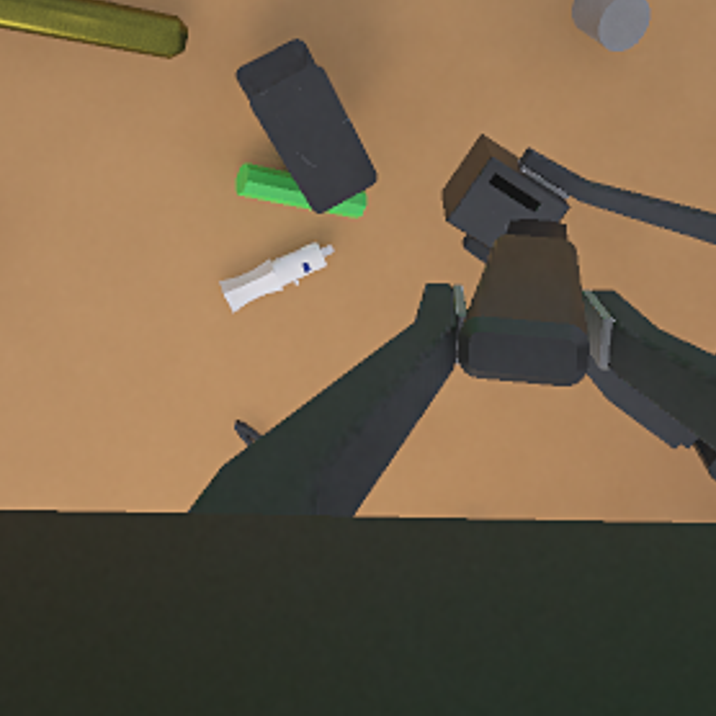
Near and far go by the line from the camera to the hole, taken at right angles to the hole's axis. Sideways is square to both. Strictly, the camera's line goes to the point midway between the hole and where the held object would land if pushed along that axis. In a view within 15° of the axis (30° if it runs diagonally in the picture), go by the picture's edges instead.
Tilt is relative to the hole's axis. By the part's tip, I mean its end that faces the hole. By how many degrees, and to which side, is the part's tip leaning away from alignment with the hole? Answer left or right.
5 degrees, right

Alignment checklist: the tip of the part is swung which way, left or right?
right

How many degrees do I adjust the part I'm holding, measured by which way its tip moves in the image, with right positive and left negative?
-5°

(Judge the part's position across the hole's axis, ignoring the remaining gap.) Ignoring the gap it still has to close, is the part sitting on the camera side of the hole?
No

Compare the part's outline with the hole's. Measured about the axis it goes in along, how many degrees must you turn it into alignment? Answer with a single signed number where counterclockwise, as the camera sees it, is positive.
-31 degrees

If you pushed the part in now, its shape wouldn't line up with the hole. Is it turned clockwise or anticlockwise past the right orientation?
It's turned anticlockwise past it.

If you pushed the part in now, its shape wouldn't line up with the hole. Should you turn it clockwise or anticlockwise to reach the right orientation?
Turn it clockwise.

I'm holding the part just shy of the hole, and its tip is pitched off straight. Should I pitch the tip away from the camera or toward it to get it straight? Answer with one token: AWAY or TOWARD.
TOWARD

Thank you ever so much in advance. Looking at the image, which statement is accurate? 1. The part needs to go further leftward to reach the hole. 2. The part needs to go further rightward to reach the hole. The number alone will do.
1

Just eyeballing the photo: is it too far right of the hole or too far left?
It's too far right.
